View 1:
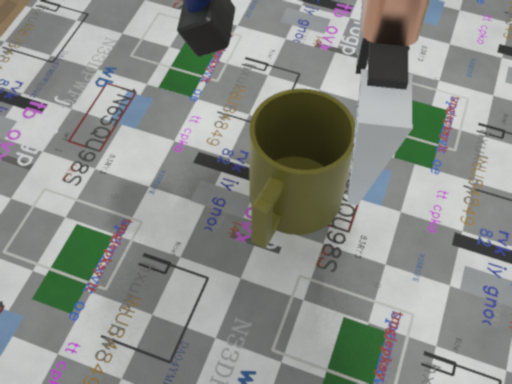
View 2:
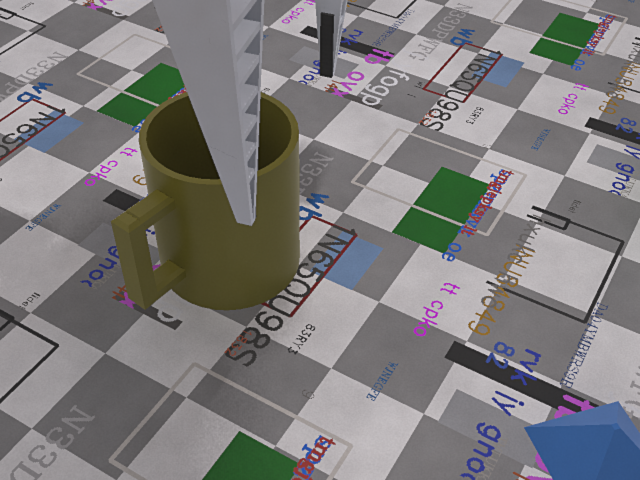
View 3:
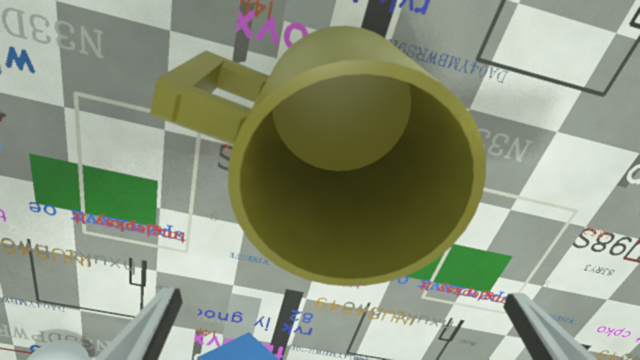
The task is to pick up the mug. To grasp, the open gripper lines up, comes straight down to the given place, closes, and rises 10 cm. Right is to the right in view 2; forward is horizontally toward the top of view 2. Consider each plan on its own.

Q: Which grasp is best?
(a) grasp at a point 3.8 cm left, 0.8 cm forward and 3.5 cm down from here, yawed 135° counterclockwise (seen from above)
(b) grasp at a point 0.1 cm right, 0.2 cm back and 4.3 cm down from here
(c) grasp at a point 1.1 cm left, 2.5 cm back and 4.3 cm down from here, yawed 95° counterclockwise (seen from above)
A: (a)
